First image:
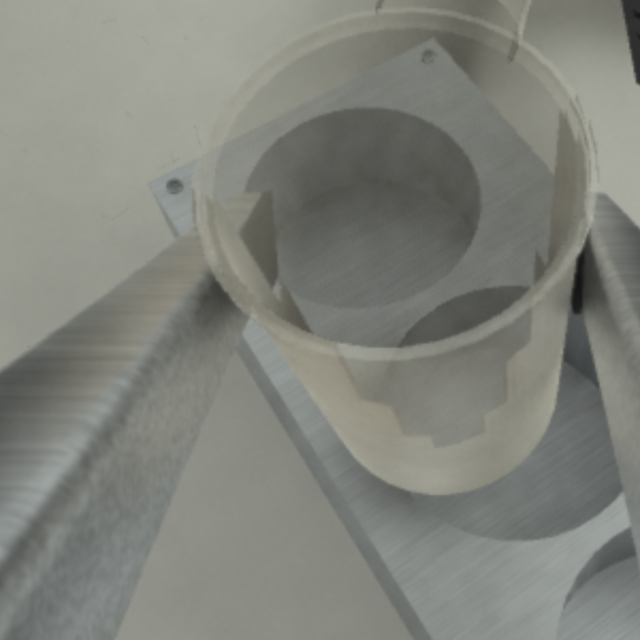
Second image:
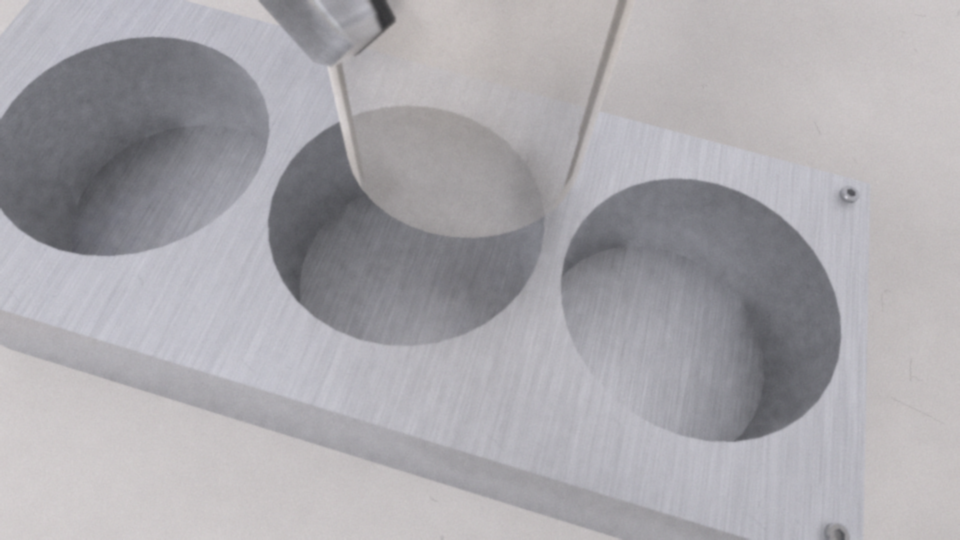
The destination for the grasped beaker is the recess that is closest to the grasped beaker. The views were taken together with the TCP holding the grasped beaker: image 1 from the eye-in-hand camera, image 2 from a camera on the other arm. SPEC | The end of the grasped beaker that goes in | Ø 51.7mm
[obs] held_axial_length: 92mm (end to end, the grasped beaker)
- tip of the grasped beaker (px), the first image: x=442, y=378
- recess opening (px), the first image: x=513, y=404
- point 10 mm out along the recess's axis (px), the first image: x=515, y=388
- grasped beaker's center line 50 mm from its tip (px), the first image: x=421, y=288
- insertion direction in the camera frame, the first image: [0.00, 0.52, 0.85]
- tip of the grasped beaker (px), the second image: x=466, y=139
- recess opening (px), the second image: x=408, y=214
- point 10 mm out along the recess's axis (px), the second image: x=406, y=192
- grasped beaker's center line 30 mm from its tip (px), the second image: x=471, y=24
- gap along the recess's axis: 16 mm
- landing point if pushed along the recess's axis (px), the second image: x=463, y=178
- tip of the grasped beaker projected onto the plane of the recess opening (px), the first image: x=443, y=404
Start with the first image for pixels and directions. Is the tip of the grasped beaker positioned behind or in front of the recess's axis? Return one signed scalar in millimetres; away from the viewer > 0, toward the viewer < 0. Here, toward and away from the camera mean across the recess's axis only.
0
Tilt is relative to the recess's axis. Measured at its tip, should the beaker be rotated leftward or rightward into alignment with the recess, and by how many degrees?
Leftward, 3°
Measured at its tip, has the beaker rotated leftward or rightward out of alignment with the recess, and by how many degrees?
Rightward, 3°
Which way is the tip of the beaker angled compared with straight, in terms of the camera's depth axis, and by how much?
Away from the camera, 4°
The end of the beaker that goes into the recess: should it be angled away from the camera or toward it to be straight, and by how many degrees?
Toward the camera, 4°
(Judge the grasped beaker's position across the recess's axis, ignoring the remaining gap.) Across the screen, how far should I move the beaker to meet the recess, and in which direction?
17 mm to the right
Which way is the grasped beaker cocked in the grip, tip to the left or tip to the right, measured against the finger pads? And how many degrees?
right, 3°
